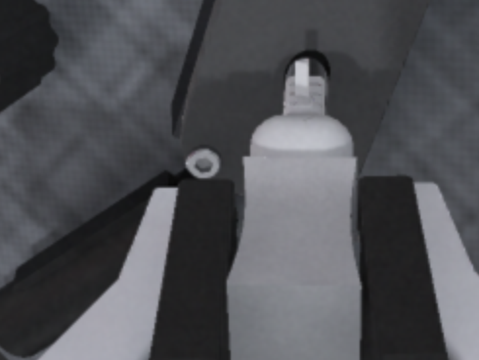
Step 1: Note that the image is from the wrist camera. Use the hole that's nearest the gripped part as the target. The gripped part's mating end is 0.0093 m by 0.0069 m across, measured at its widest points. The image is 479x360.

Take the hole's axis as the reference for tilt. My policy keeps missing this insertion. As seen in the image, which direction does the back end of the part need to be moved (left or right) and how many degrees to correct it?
Right, 2 degrees
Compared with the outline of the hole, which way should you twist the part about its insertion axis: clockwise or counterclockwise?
Twist it clockwise.
